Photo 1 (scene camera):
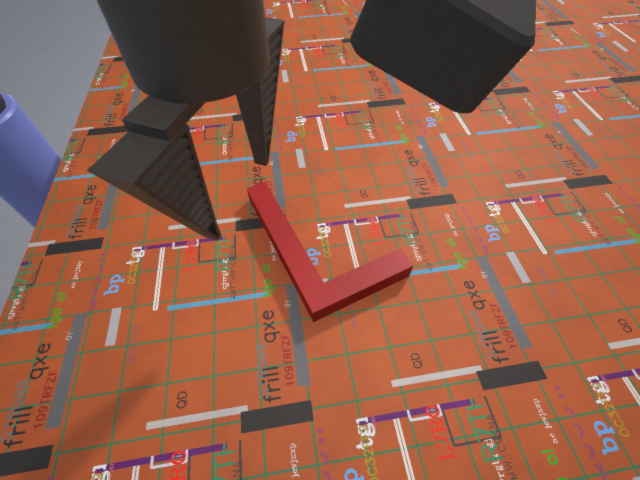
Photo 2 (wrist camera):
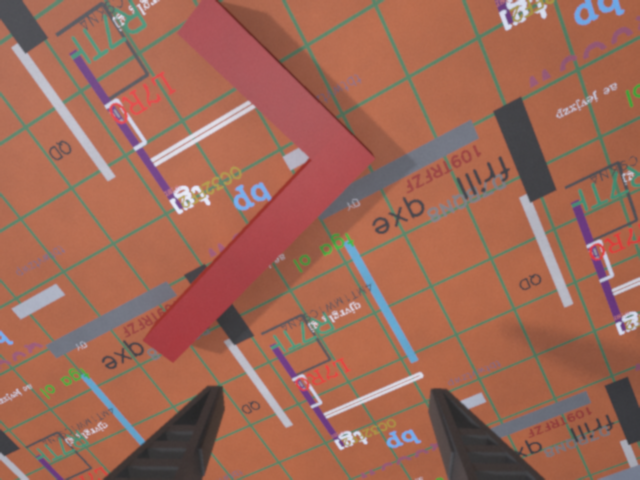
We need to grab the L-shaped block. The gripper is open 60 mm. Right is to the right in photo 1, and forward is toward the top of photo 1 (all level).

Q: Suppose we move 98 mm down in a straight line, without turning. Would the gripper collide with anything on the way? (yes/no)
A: yes
